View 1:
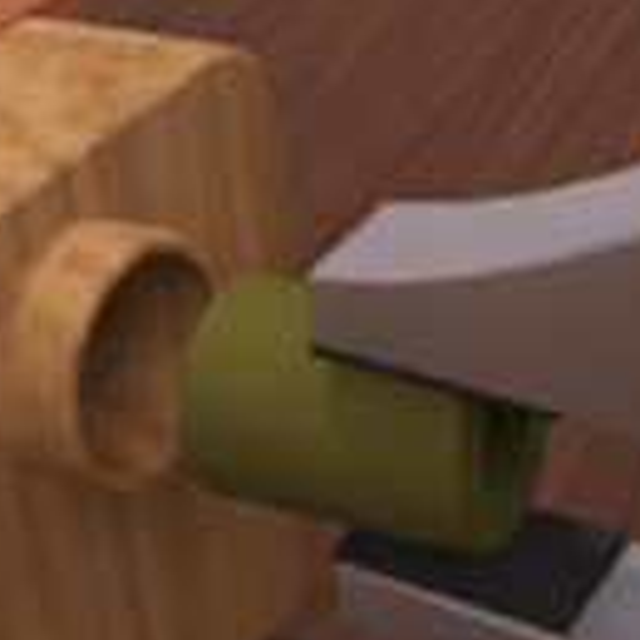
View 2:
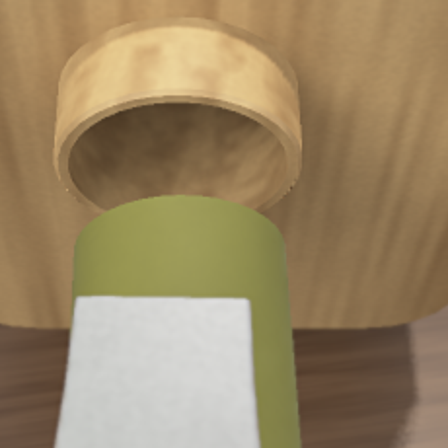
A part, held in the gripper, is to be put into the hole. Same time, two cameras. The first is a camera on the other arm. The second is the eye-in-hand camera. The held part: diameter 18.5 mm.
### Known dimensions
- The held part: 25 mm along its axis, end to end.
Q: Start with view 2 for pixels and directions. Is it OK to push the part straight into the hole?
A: Yes. It's lined up and straight, so push it straight in.
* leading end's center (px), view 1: (240, 384)
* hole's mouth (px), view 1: (151, 364)
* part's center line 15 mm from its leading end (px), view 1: (397, 415)
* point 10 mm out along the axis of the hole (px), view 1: (248, 388)
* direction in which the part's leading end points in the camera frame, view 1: [-0.88, -0.11, 0.47]
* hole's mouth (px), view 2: (178, 169)
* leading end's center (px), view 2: (179, 255)
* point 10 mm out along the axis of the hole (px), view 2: (177, 264)
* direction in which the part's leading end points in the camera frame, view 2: [-0.02, -0.84, 0.54]
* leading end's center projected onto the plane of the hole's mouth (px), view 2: (180, 168)
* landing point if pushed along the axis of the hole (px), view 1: (152, 362)
